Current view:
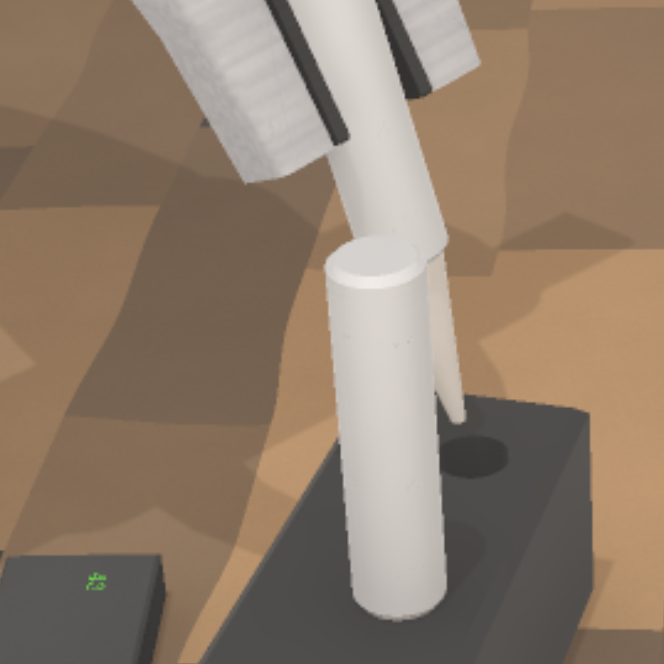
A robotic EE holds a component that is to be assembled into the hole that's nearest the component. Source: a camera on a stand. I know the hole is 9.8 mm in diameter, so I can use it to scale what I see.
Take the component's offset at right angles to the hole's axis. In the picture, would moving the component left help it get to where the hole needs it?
No
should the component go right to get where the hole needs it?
yes
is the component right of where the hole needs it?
no
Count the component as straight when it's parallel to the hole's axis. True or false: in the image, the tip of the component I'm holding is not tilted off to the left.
True
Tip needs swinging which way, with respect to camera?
Away from the camera.
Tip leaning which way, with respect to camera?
Toward the camera.
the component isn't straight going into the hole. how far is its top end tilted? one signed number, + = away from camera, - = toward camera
+5°
